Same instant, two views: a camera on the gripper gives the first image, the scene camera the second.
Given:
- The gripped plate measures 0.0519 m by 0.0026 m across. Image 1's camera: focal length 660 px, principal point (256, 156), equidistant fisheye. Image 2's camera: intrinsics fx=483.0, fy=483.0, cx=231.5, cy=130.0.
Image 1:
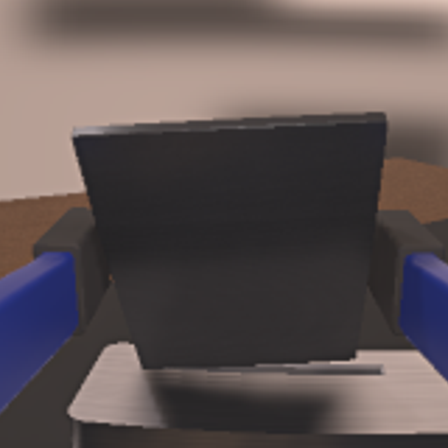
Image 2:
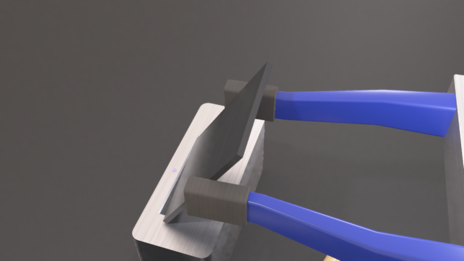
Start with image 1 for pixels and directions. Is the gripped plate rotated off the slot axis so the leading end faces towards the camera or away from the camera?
Away
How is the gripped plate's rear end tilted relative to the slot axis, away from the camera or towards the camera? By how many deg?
32° towards
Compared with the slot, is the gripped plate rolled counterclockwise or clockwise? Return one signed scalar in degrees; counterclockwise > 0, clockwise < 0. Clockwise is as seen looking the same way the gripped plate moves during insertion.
4
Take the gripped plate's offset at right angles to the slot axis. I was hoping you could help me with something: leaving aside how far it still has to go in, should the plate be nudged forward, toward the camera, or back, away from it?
back
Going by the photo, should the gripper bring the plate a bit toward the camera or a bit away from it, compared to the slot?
A bit away from the camera, 1.1 mm.
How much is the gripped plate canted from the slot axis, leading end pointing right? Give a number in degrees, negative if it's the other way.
2
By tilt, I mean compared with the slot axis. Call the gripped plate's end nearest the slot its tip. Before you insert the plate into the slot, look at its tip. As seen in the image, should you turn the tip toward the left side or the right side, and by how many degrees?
The left side, 2 degrees
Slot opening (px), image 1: (272, 368)
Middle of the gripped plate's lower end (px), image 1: (248, 362)
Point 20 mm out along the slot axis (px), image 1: (274, 293)
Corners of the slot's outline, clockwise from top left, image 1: (165, 359), (380, 365), (382, 373), (162, 367)
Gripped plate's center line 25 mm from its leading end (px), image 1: (243, 301)
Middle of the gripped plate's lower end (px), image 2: (182, 178)
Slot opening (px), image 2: (184, 172)
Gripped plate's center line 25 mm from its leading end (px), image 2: (203, 157)
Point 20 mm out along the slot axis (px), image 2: (181, 146)
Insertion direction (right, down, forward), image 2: [0.02, 0.70, 0.71]
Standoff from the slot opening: 0.22 cm
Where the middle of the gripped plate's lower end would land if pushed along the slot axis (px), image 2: (182, 181)
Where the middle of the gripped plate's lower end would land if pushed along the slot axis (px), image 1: (248, 370)
